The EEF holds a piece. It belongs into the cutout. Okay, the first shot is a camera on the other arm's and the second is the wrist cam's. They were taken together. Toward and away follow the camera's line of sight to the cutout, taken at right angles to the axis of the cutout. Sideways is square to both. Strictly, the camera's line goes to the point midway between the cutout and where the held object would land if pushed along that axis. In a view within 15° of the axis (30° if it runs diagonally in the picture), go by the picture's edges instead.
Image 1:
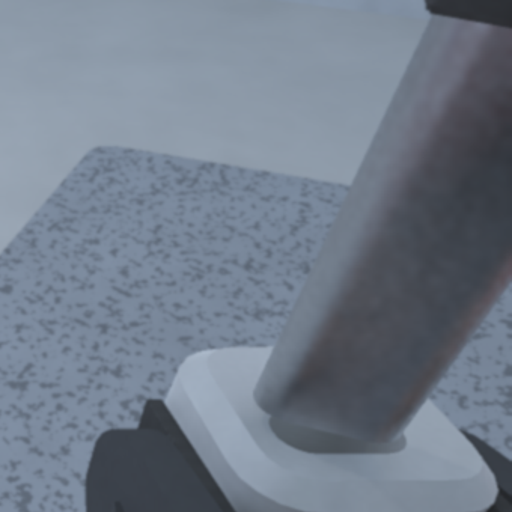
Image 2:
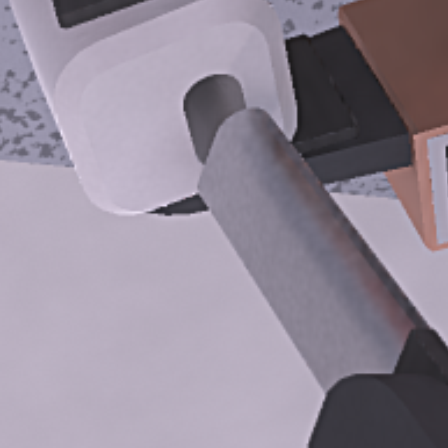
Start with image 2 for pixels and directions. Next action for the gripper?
Swing the piece's back end 2° to the left and 5° nearer to the camera, pivoting on its leading end. Turn it 27° anticlockwise, as seen from its back end. Move the piece 2 mm nearer to the camera. Then slide it straight in.
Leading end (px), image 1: [325, 409]
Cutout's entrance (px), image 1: [336, 430]
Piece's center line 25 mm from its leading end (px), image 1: [481, 144]
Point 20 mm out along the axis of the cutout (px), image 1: [465, 235]
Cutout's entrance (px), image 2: [218, 121]
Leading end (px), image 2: [233, 155]
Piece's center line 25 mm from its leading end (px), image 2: [368, 351]
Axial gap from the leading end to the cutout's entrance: 3 mm
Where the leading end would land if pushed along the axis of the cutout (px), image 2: [223, 138]
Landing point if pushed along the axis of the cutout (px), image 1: [311, 431]
